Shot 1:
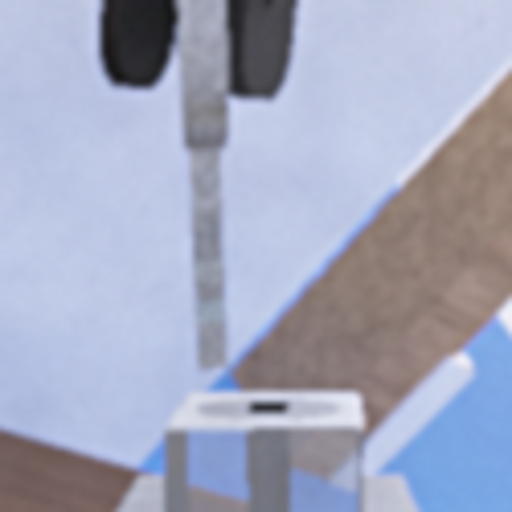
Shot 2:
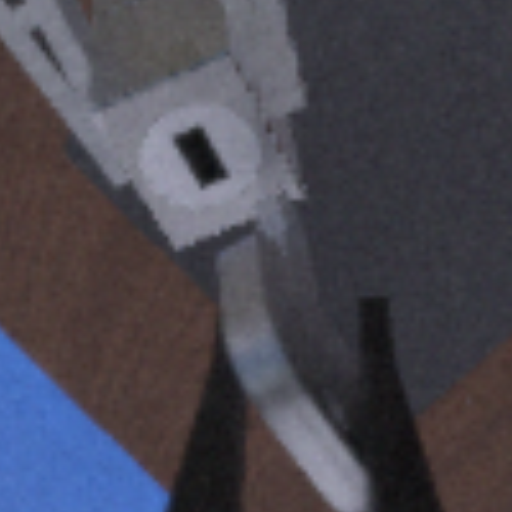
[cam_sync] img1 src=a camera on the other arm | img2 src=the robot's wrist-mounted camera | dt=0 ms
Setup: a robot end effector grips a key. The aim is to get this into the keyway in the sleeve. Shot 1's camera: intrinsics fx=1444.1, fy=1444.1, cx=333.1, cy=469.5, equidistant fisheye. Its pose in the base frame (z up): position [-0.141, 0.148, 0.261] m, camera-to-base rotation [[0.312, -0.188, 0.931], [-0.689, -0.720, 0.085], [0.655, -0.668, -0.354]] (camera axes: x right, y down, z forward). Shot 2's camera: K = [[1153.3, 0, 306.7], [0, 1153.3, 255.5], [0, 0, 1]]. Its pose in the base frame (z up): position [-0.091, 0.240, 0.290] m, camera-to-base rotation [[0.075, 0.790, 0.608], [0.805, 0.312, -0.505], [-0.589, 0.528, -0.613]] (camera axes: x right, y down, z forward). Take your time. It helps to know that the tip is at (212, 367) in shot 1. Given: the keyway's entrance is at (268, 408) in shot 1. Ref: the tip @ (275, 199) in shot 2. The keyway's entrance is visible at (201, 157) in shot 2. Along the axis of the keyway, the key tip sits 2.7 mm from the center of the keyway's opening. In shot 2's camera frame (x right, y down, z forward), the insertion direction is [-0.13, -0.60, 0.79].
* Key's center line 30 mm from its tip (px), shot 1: (199, 32)
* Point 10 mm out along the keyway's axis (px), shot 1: (267, 292)
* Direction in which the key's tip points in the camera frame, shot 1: [0.02, 0.95, 0.30]
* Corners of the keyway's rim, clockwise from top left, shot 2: (170, 136), (200, 124), (230, 176), (201, 188)
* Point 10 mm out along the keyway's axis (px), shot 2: (206, 210)
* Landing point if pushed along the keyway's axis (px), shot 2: (273, 185)
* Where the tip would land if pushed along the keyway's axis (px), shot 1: (213, 396)
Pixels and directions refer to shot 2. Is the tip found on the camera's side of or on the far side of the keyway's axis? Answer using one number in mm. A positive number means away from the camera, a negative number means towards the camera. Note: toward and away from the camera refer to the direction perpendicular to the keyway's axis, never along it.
5
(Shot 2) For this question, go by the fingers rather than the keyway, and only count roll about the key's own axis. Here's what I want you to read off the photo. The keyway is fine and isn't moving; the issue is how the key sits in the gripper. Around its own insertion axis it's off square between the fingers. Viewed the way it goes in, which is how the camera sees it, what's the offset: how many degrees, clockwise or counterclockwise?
30 degrees counterclockwise
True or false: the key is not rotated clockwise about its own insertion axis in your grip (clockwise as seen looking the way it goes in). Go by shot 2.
True
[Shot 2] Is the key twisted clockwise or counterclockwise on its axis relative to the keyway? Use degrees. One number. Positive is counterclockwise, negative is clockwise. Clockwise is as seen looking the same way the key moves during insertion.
7
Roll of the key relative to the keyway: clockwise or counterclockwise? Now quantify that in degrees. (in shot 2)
Counterclockwise, 7°
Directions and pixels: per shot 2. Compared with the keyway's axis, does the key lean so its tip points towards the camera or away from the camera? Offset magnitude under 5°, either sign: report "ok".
Away
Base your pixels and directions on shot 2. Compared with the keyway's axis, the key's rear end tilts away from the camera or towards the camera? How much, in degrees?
Towards, 6°
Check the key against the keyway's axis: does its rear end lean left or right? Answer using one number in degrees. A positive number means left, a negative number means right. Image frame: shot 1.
2
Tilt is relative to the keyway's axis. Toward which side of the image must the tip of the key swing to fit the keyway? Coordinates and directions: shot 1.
Left
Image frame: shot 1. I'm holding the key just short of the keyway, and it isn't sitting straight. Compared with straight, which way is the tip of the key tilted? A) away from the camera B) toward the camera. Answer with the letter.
A
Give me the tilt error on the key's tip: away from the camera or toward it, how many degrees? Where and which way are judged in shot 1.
Away from the camera, 6°
